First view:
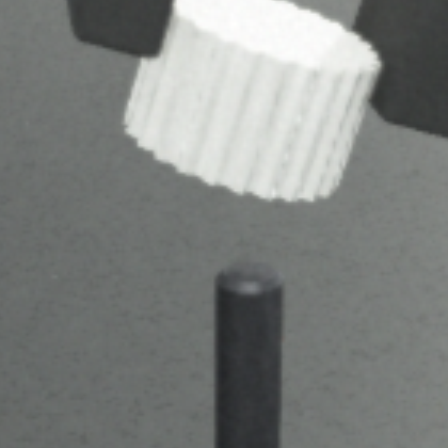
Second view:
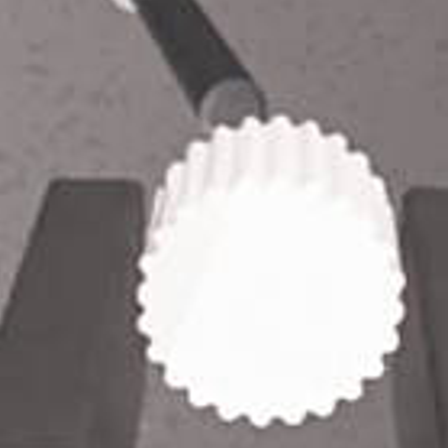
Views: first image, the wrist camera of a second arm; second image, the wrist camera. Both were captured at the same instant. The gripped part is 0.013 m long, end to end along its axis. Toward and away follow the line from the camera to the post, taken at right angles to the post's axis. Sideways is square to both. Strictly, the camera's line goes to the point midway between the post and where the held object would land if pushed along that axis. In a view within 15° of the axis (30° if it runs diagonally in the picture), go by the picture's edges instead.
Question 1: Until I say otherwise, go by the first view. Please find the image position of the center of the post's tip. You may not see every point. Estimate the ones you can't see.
(249, 271)
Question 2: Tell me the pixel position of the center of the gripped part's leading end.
(231, 150)
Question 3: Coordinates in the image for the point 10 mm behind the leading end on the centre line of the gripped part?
(261, 58)
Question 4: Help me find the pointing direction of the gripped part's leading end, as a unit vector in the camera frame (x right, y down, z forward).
[-0.29, 0.87, 0.41]
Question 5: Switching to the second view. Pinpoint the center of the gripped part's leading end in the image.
(271, 230)
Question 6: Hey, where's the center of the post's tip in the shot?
(235, 114)
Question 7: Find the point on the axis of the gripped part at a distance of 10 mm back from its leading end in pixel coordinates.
(270, 283)
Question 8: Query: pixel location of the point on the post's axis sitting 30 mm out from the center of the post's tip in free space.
(333, 266)
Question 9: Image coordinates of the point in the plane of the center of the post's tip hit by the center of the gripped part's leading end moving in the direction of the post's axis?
(243, 182)
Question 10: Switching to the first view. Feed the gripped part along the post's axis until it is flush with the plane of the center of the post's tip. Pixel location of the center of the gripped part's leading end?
(230, 243)
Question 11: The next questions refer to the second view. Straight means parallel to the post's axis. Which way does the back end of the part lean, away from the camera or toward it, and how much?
Toward the camera, 11 degrees.
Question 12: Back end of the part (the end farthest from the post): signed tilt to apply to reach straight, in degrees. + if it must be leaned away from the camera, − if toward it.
11°
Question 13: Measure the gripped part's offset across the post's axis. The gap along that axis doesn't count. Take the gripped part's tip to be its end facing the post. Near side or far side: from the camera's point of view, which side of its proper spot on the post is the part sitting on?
Far side
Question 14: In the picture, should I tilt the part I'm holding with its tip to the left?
Yes
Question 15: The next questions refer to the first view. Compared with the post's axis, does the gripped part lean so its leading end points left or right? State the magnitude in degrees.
Left, 17°
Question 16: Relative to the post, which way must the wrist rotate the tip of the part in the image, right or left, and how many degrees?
Right, 17 degrees
